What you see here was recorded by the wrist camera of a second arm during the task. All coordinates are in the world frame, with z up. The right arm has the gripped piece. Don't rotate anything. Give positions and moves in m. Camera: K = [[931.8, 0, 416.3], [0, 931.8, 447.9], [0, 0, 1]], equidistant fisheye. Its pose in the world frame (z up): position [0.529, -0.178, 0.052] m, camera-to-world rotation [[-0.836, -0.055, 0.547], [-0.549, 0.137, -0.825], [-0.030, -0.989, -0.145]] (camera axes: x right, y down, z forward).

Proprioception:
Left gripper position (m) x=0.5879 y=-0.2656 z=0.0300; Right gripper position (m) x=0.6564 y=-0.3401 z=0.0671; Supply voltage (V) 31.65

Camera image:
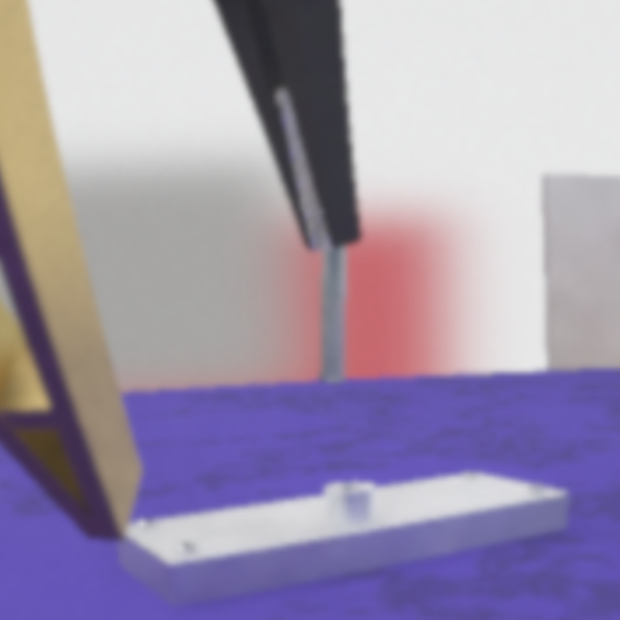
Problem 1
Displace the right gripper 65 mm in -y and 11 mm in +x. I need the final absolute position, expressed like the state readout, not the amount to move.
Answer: x=0.6674 y=-0.4051 z=0.0671
